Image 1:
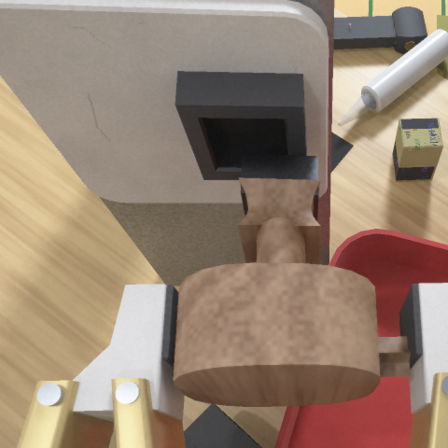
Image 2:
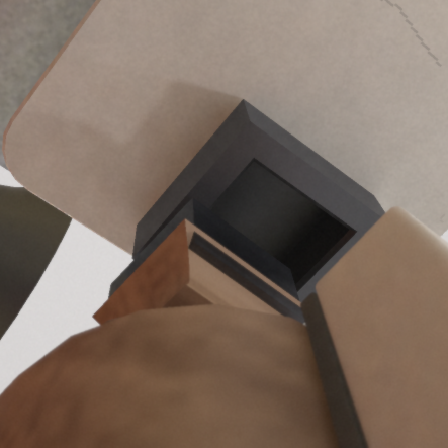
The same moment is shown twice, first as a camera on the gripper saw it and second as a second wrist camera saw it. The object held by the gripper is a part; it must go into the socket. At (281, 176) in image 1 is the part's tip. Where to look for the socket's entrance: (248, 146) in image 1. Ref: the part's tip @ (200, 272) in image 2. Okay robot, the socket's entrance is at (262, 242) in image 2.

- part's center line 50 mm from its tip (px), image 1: (281, 356)
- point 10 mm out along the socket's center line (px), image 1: (248, 180)
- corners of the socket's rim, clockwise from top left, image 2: (254, 163), (351, 232), (270, 314), (174, 253)
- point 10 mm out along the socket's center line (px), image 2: (272, 285)
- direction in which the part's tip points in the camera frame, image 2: [-0.02, -0.31, 0.95]
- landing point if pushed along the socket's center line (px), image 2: (199, 255)
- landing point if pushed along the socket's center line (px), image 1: (281, 162)

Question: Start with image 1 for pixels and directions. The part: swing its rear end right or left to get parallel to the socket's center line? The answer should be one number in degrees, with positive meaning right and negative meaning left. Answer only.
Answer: 0.0

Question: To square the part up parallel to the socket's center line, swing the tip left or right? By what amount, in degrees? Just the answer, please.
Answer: 0.0°

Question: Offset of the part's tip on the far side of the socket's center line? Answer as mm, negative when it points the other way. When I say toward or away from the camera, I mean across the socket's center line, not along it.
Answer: +5.5

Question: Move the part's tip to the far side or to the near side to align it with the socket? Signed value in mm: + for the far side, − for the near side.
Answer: -5.5

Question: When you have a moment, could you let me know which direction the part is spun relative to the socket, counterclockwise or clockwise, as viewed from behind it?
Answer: Clockwise

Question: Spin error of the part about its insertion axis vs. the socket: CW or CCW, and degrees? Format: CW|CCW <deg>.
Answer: CW 2.5

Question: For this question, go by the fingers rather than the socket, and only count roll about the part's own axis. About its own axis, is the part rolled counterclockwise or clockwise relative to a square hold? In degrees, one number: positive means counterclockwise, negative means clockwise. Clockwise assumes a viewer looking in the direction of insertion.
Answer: -2.5

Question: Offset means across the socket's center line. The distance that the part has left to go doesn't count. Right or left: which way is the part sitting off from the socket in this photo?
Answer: right

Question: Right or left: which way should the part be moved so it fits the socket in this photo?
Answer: left
